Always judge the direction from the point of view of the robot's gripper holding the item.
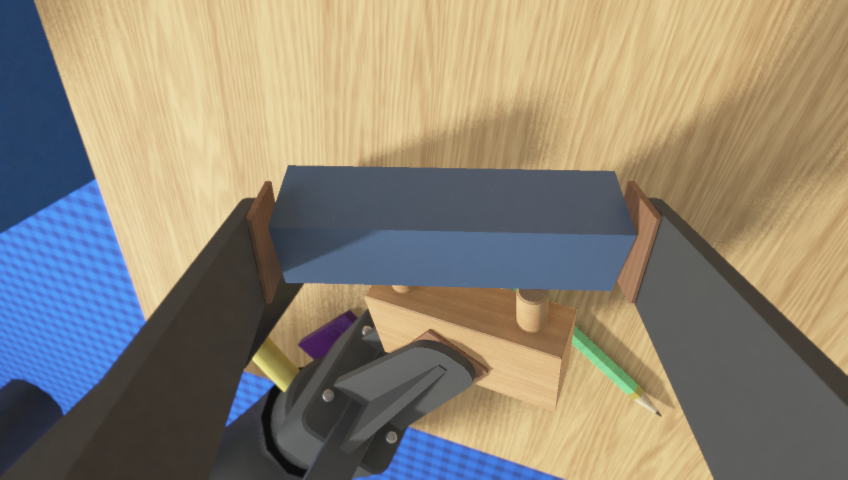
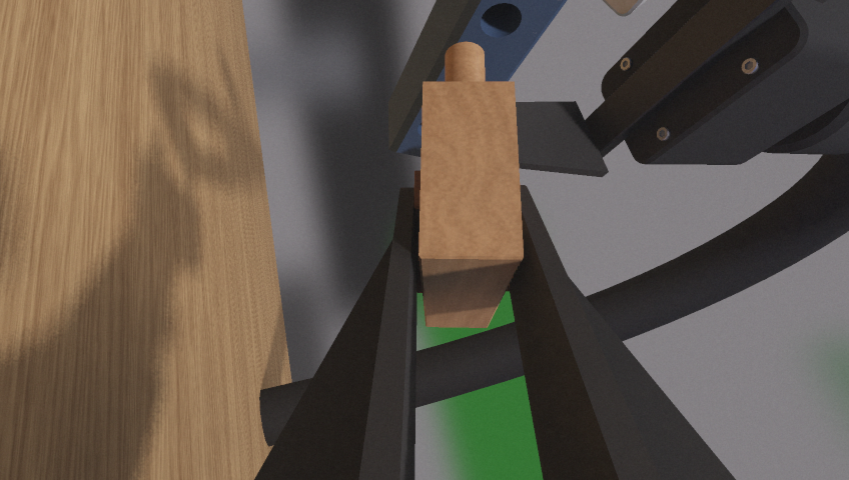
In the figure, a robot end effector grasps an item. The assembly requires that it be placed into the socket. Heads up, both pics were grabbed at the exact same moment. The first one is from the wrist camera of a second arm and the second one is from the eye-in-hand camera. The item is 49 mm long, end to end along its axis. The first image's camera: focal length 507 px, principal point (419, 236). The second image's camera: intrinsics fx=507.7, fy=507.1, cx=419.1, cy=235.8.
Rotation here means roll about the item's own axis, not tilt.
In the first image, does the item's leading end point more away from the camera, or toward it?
Toward

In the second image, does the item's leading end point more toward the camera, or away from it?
Away
